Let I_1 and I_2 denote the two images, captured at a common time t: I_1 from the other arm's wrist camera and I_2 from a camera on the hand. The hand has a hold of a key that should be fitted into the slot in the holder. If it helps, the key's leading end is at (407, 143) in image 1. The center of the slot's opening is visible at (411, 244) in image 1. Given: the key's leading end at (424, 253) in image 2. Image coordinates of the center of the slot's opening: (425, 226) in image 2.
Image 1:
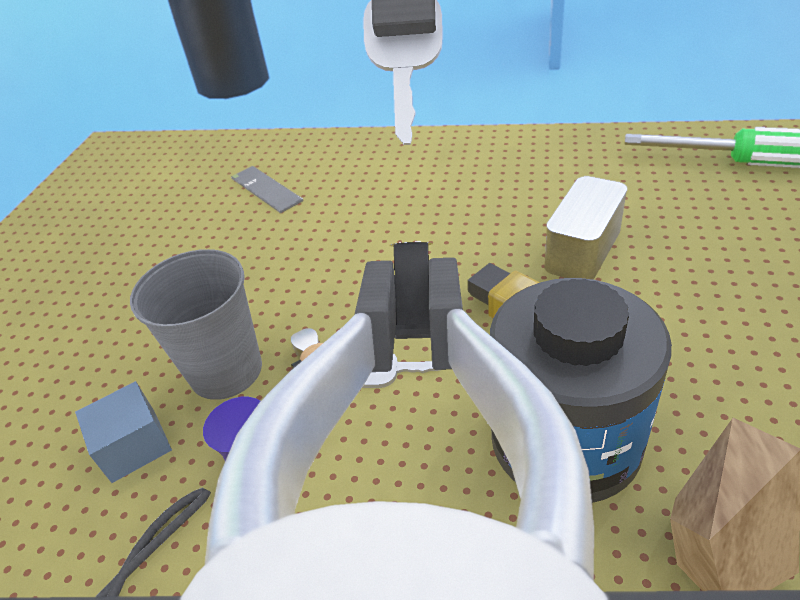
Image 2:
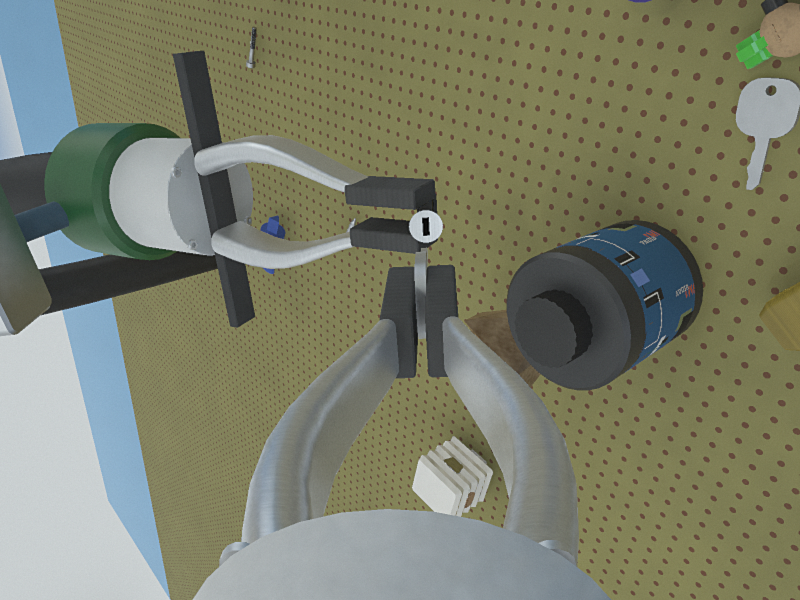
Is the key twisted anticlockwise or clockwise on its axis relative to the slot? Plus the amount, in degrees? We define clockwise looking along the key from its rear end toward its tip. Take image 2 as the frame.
0°
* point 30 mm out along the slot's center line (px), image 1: (407, 140)
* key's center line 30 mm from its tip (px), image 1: (403, 40)
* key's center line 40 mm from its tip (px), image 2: (422, 305)
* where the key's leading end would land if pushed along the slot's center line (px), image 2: (425, 226)
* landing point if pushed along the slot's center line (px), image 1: (411, 244)
